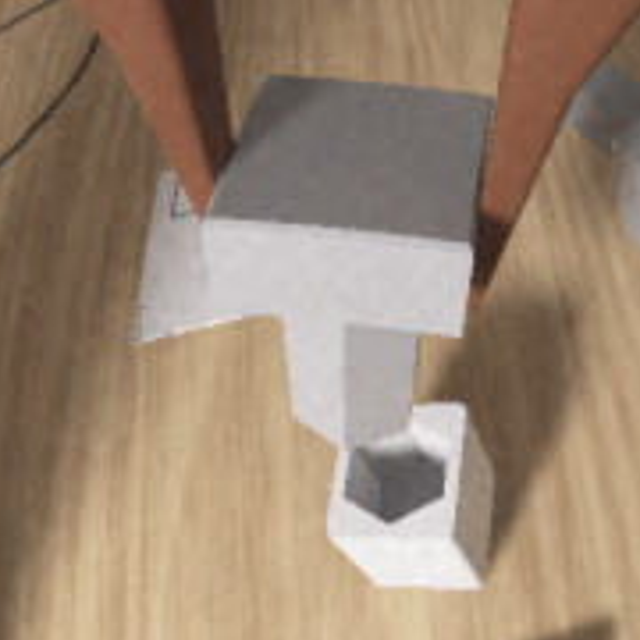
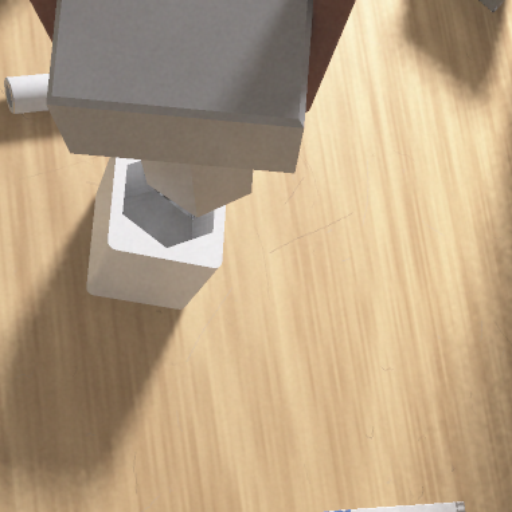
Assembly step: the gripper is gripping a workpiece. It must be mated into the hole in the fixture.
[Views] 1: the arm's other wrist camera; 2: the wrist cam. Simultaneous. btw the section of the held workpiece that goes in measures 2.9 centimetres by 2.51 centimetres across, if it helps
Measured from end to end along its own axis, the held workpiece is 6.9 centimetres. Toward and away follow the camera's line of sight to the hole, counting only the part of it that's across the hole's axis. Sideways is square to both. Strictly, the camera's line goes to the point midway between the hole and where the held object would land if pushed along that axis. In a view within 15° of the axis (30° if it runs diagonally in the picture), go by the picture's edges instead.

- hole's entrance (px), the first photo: [395, 469]
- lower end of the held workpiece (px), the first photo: [355, 396]
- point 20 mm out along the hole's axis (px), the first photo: [370, 432]
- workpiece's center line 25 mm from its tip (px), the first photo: [356, 321]
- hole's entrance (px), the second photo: [170, 198]
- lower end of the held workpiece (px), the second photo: [202, 159]
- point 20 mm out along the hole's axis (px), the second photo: [189, 165]
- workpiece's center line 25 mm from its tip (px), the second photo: [197, 113]
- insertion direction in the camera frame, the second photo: [-0.36, 0.20, 0.91]
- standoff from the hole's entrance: 30.4 mm
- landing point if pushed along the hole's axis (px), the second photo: [171, 211]
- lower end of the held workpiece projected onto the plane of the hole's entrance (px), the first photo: [395, 456]
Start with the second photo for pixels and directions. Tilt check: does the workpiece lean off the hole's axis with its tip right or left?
right
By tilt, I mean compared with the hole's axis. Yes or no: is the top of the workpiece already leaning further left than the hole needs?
yes
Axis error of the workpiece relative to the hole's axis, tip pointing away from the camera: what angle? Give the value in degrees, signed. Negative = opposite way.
14
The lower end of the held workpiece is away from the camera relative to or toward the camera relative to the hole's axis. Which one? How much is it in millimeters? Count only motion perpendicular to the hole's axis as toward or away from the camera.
3.1 mm toward
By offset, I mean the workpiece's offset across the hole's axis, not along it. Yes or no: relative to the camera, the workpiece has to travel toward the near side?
No
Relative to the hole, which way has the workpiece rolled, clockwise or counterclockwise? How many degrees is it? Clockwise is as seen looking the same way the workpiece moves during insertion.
0 degrees
